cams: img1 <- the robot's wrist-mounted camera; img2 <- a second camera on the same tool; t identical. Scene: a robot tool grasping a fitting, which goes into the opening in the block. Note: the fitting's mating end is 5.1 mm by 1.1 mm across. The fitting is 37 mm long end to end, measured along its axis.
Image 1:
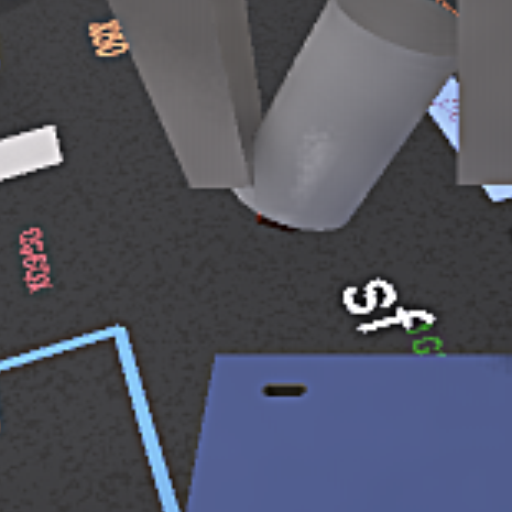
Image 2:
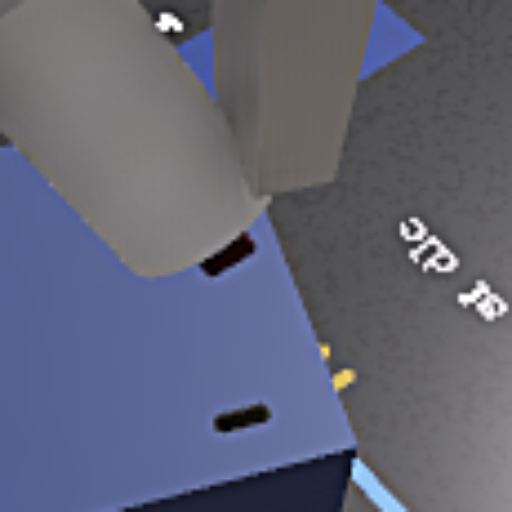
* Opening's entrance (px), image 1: (284, 389)
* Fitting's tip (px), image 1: (275, 224)
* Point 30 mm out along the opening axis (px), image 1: (257, 218)
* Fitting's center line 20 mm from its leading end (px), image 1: (338, 122)
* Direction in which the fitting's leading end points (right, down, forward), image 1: [-0.45, 0.40, 0.80]
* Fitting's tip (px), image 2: (232, 261)
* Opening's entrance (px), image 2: (242, 418)
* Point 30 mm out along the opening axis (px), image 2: (259, 259)
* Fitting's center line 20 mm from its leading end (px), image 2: (116, 122)
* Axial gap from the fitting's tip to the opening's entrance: 29.6 mm
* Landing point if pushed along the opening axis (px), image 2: (220, 417)
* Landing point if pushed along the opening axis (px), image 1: (299, 393)
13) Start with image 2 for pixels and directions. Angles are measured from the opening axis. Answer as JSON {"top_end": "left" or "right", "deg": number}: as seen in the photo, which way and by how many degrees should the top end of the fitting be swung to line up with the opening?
{"top_end": "right", "deg": 30.0}
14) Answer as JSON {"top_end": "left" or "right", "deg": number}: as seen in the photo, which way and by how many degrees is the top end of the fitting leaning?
{"top_end": "left", "deg": 30.0}
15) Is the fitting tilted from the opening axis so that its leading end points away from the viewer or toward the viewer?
Toward
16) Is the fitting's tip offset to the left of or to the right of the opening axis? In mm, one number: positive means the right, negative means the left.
-2.3
